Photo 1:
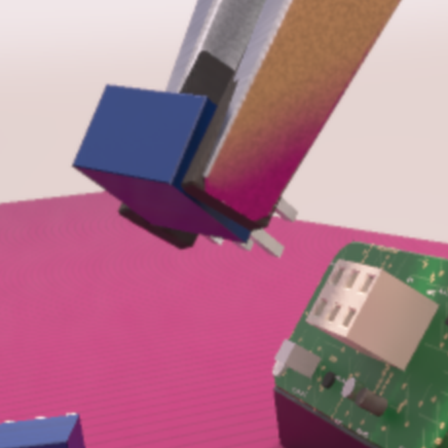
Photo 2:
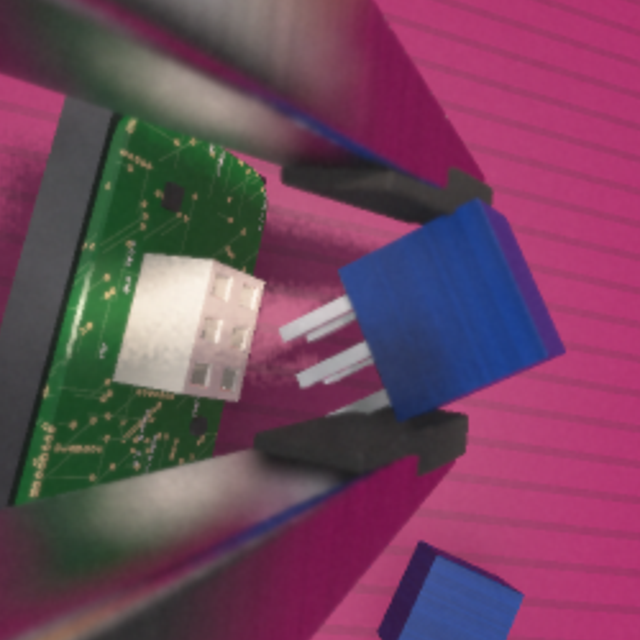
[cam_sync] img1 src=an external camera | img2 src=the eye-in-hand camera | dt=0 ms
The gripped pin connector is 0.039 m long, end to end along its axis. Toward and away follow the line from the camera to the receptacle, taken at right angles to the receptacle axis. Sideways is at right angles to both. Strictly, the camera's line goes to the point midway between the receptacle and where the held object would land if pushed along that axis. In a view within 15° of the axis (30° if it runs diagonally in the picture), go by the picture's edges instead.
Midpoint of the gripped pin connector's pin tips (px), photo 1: [254, 227]
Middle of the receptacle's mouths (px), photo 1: [342, 296]
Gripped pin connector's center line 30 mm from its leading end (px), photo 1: [167, 157]
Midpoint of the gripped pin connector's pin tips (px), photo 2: [314, 379]
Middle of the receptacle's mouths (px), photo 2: [226, 333]
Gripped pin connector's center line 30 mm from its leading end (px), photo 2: [472, 304]
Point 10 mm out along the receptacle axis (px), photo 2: [271, 340]
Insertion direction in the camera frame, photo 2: [-0.93, -0.11, 0.35]
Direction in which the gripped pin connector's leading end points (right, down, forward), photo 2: [-0.87, 0.41, 0.26]
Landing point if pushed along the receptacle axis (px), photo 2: [207, 361]
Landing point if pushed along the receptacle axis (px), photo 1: [339, 279]
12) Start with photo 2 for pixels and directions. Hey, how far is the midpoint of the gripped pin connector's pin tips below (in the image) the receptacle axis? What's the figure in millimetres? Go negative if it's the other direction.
5.4
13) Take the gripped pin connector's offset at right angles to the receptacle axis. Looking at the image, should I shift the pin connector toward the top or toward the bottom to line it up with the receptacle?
Shift it toward the top of the image.
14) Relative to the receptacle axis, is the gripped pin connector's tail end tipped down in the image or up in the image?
Up
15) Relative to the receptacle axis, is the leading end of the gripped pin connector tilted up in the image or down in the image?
Down
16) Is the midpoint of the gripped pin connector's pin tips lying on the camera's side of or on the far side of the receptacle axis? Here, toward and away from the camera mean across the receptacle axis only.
Camera's side
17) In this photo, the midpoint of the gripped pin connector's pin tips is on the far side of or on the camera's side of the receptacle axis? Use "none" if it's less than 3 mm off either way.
Camera's side
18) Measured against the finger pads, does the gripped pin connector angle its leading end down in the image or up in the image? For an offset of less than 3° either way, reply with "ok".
Down
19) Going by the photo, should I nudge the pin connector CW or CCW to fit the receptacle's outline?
Nudge it 11° CW.
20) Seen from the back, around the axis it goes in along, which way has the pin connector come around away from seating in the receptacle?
Counterclockwise
